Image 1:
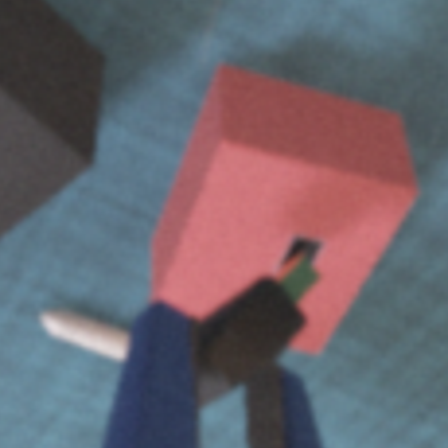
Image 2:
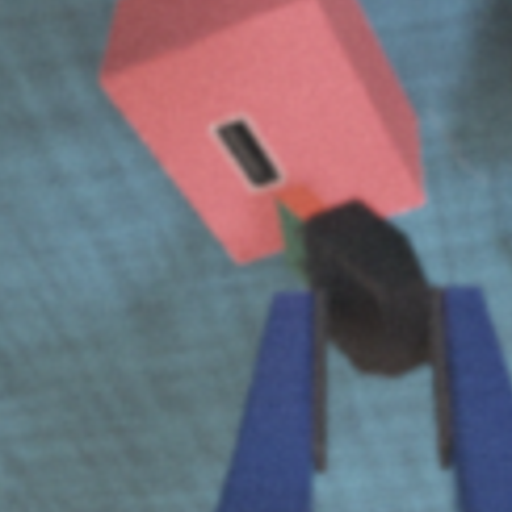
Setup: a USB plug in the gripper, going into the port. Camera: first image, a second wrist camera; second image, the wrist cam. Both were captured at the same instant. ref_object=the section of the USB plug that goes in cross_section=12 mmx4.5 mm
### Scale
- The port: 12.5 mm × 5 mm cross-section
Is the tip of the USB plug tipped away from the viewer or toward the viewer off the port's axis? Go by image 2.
Away
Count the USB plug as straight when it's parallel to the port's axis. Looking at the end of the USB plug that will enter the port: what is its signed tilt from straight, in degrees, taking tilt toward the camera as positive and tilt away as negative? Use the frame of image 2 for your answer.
-17°
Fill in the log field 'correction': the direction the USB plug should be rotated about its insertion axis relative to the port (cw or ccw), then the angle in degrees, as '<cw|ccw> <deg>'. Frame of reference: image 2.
ccw 22
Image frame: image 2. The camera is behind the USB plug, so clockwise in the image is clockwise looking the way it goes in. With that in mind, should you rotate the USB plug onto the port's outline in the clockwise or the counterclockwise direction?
Rotate it in the counterclockwise direction.
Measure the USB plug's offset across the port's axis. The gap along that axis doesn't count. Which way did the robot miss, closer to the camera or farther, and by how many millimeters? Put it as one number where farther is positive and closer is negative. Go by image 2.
+2.9 mm
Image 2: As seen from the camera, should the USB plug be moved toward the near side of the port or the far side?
near
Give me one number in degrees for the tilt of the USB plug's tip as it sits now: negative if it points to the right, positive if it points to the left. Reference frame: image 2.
+28°
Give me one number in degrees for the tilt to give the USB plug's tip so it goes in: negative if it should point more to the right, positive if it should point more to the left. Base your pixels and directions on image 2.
-28°
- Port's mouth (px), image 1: (294, 266)
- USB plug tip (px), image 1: (287, 282)
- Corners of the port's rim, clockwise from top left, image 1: (294, 235), (324, 242), (294, 296), (266, 289)
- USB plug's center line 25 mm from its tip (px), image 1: (203, 372)
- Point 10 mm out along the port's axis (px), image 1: (299, 311)
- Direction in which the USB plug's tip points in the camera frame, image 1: [0.49, -0.54, 0.68]
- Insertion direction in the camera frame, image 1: [-0.02, -0.77, 0.64]
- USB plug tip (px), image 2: (293, 225)
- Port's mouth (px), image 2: (249, 154)
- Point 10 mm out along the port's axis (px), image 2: (245, 202)
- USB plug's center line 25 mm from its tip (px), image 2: (390, 313)
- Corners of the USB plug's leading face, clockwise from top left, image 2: (273, 193), (302, 181), (313, 255), (285, 266)
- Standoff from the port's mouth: 1.07 cm
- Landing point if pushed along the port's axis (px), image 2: (295, 173)
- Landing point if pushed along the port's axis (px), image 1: (282, 234)
